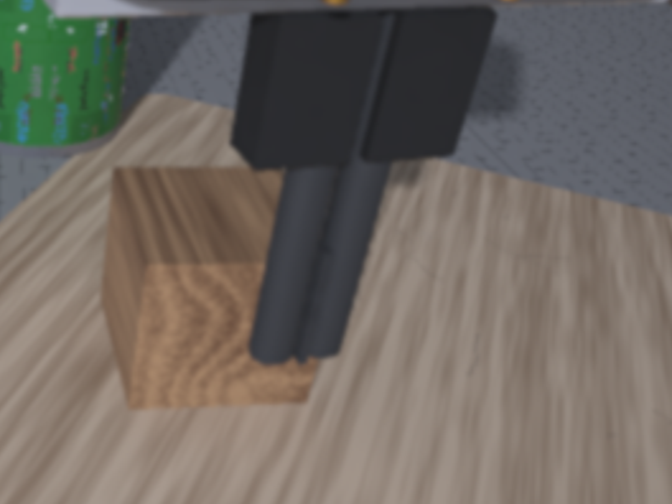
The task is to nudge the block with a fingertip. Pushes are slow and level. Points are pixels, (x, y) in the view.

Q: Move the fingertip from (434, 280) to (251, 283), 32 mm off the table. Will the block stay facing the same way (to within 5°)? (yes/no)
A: no
